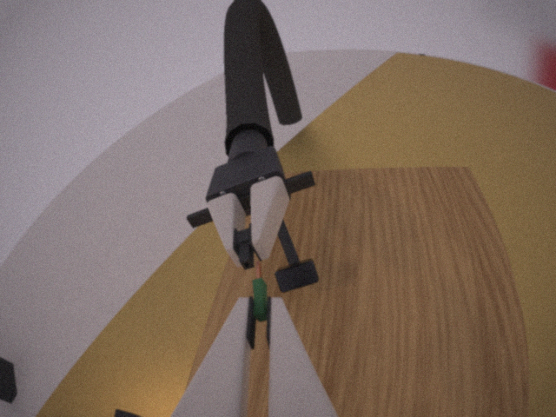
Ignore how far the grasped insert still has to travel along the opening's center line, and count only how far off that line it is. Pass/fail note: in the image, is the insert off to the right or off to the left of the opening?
Off to the right
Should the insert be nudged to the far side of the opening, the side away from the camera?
Yes
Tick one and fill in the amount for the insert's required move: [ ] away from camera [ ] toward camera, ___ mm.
Away from camera, 5 mm
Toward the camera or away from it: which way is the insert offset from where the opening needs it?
Toward
